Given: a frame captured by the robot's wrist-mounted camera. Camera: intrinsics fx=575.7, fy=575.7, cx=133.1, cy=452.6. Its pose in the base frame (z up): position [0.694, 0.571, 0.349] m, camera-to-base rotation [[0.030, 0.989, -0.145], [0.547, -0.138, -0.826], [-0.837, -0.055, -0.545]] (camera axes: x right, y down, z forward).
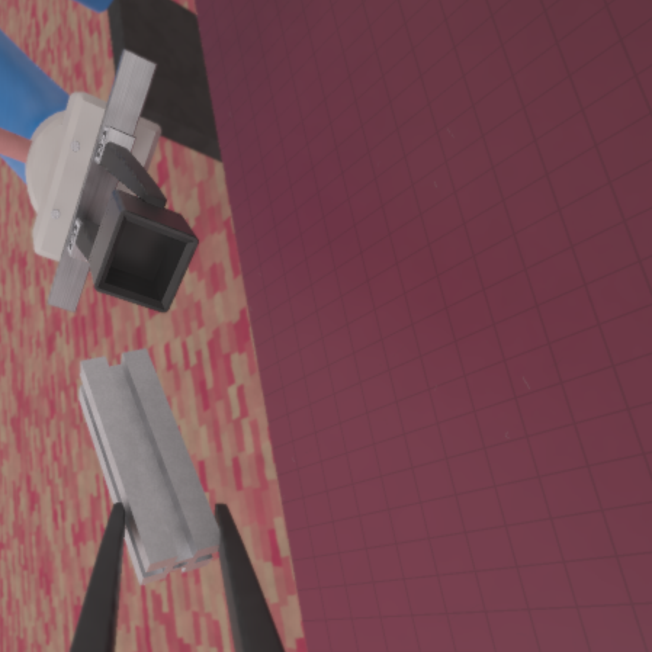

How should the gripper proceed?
Swing the held bar's back end 5° left and 28° closer to the camera, pivoting on its tip. Turn it 21° clockwise, as seen from its back end. Shift the held bar 19.7 mm right and 19.9 mm closer to the camera. Then slide it straight in.
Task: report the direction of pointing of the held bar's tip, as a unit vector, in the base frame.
[-0.92, -0.39, 0.08]
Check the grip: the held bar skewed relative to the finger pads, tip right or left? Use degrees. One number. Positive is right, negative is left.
-19
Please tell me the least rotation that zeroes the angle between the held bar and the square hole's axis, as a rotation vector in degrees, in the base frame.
[10, -19, 18]
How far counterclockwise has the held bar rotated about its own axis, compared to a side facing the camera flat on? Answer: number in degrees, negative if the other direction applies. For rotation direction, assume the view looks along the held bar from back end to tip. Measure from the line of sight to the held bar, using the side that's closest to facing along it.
-16
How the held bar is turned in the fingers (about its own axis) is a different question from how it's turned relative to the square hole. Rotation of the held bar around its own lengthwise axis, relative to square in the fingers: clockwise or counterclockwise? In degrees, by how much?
Clockwise, 8°
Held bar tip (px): x=111, y=374
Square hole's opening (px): x=146, y=265
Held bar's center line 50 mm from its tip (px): x=165, y=522
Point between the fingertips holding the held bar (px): x=169, y=513
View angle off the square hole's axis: 21°
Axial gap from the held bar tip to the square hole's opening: 25.1 mm
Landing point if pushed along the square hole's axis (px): x=104, y=337
